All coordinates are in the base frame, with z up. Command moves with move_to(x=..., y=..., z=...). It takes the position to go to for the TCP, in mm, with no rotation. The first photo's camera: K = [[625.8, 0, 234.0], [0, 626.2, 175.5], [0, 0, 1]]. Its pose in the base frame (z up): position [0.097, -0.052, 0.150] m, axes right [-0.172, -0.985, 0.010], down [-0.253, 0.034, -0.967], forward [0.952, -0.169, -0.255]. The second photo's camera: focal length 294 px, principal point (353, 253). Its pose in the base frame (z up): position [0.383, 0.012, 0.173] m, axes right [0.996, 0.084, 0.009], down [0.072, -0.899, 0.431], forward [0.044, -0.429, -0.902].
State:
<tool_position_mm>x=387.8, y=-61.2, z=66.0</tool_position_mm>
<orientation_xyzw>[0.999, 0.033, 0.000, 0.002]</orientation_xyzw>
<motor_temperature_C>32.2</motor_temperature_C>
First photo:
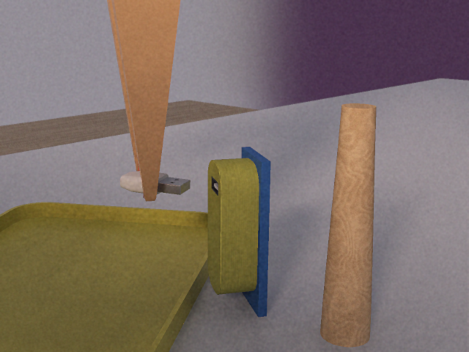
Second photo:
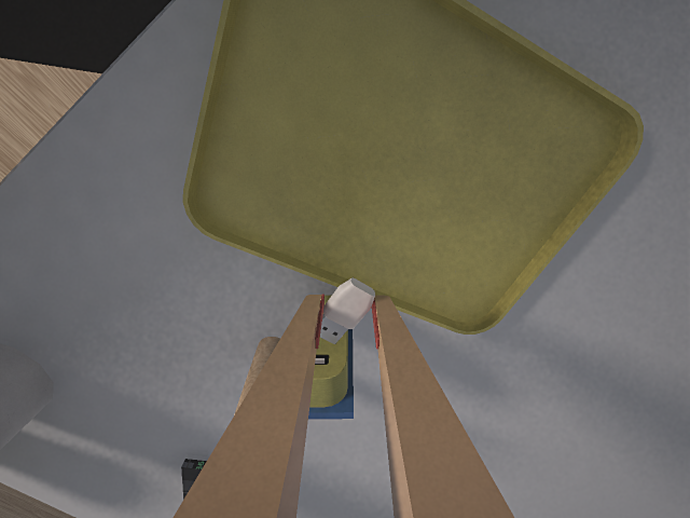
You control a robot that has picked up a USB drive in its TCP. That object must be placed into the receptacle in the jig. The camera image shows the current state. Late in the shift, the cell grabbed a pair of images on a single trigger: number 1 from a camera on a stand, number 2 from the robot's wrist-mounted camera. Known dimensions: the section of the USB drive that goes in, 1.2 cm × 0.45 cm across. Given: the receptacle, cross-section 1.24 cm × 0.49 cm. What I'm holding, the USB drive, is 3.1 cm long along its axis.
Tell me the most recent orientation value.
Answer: [0.999, 0.033, 0.000, 0.002]
